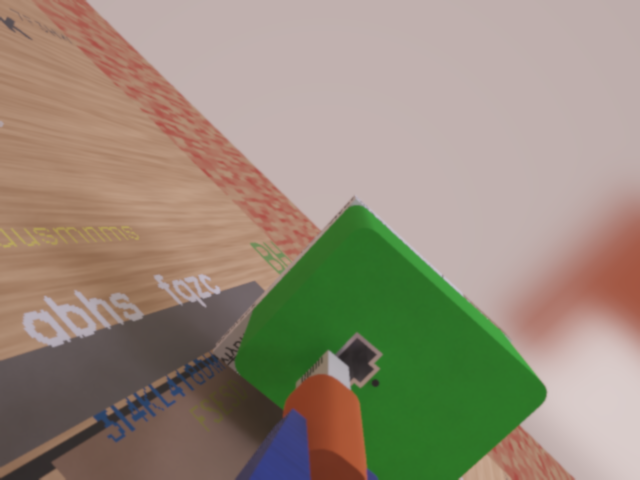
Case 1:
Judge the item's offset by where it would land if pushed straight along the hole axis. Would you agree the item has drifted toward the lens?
No
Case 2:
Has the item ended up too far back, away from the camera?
Yes
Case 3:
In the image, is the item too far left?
Yes
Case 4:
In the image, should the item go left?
No
